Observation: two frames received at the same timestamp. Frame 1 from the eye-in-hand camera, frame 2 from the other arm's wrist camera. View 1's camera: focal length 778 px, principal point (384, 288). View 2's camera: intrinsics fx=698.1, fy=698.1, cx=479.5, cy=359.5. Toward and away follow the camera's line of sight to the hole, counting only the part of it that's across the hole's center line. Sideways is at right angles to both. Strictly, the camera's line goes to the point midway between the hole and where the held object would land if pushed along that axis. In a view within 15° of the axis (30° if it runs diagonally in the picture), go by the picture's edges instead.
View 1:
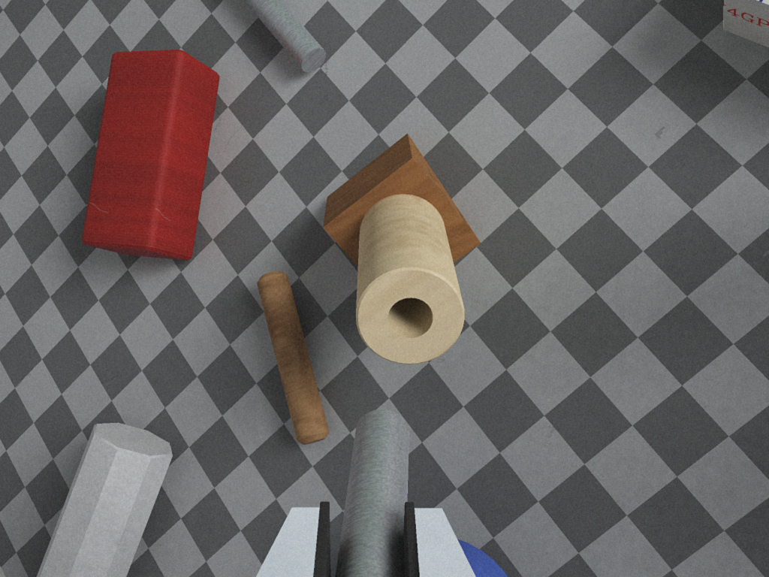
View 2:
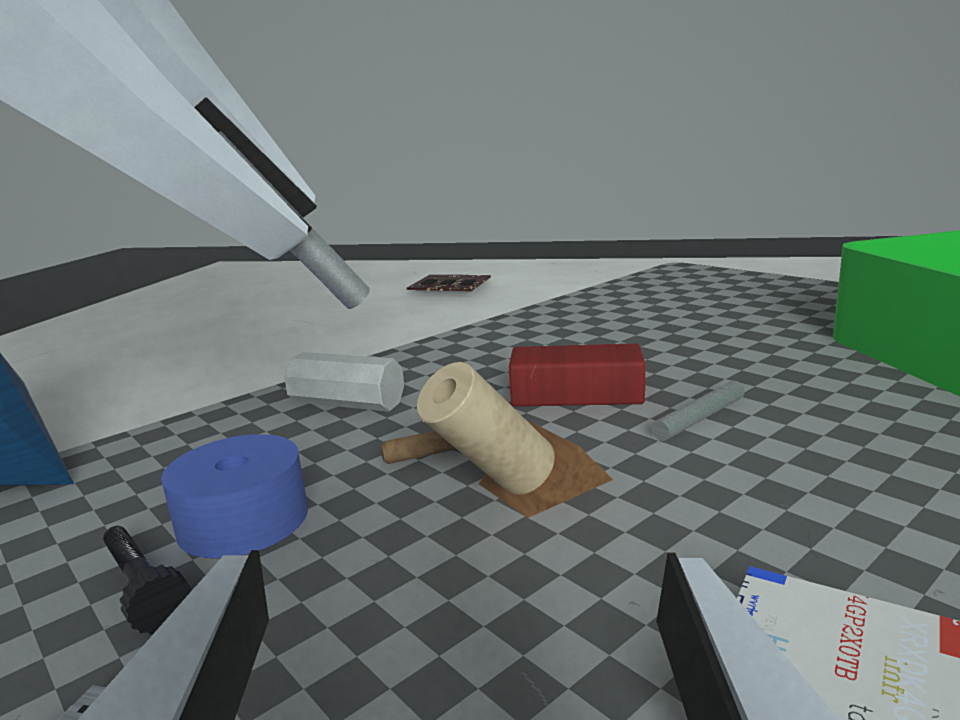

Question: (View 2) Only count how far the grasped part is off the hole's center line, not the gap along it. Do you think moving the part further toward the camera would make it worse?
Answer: No

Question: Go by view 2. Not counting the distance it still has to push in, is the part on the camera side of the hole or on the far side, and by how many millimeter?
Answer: On the far side, 4.5 mm.

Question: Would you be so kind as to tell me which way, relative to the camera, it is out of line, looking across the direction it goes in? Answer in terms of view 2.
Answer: Away from the camera

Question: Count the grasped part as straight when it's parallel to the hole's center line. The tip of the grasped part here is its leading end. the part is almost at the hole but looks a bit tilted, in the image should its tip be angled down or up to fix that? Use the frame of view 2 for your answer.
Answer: its tip should be angled up.

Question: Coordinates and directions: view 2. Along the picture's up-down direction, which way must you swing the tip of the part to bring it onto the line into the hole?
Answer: Upward

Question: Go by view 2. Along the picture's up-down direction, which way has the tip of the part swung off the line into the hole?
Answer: Downward

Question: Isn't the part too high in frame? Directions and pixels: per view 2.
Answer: Yes

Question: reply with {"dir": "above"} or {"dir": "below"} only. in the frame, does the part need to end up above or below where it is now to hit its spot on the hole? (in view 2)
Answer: {"dir": "below"}

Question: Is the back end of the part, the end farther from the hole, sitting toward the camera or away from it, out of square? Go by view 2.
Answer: Away from it
